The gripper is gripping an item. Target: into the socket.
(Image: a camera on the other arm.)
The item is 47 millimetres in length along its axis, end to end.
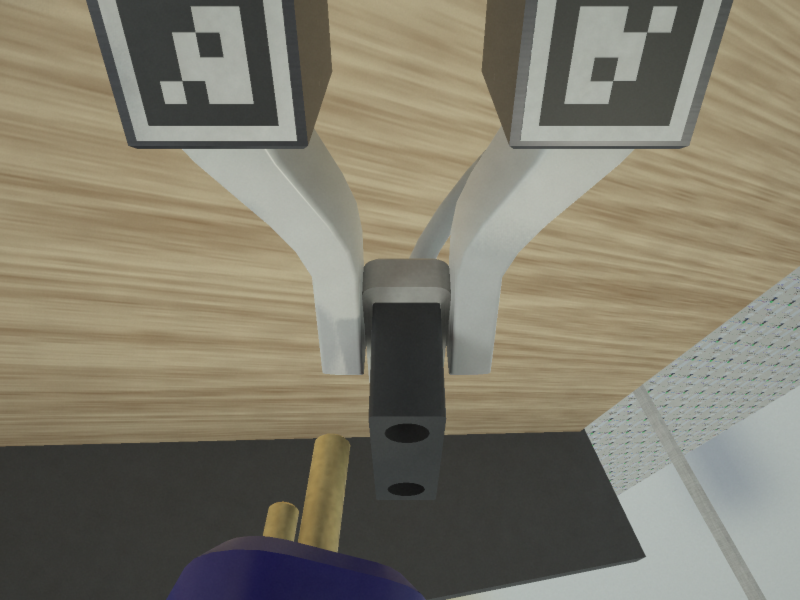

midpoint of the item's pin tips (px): (306, 476)
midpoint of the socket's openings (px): (406, 464)
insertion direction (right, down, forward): [0.00, -0.79, 0.61]
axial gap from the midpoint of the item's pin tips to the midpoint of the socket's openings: 2 mm
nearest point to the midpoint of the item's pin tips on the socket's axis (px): (406, 476)
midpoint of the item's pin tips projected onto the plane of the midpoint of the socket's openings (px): (308, 464)

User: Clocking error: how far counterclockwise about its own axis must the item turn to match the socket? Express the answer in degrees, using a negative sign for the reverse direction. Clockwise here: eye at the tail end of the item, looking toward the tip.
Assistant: 26

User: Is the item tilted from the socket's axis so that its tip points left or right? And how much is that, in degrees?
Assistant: right, 3°

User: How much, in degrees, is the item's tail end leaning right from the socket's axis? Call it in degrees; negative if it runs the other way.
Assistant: -3

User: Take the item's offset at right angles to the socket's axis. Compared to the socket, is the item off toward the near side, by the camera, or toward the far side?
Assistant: Toward the far side, 1 mm.

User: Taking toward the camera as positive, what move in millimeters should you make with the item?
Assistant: 1 mm

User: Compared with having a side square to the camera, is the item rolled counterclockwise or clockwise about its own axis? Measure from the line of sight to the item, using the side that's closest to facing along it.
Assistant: clockwise

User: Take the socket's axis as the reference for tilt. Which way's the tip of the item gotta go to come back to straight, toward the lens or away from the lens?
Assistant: Toward
